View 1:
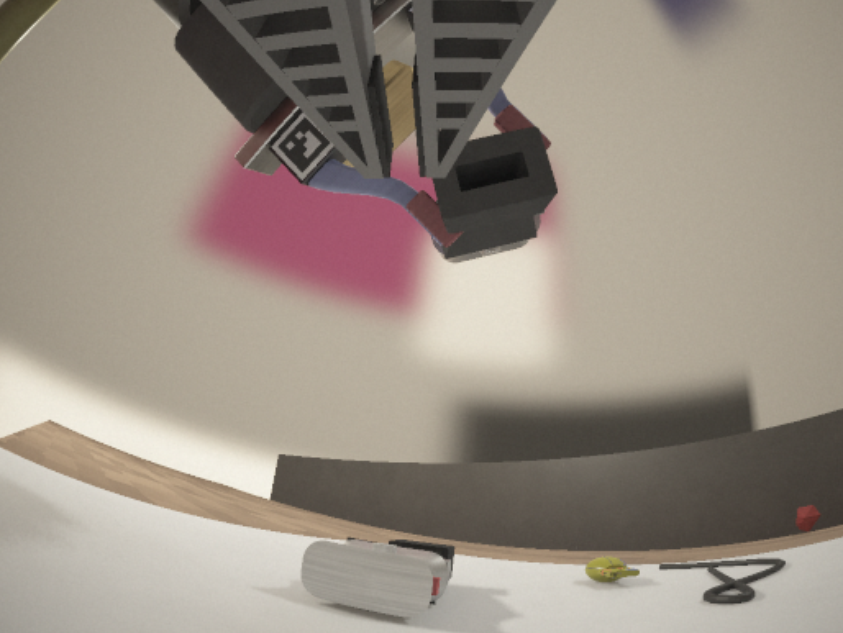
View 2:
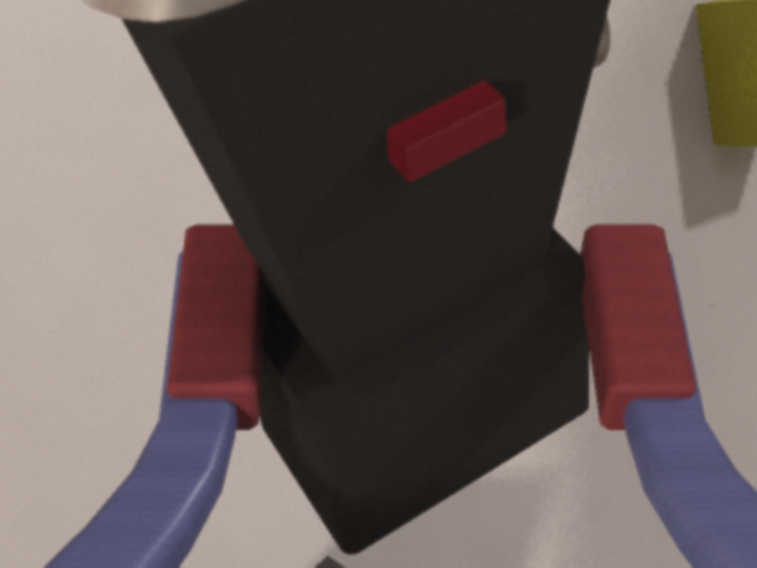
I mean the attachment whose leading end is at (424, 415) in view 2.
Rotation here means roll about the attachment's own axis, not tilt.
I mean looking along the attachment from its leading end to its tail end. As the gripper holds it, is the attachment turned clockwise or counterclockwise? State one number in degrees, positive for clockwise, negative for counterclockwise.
+31

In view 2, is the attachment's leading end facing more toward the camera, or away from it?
Away

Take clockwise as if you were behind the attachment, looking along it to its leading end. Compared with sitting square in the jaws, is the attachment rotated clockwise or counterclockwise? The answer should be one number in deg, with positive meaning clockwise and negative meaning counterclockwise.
-31

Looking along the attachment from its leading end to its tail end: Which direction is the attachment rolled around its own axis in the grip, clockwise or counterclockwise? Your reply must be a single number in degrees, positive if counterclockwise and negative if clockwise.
-31
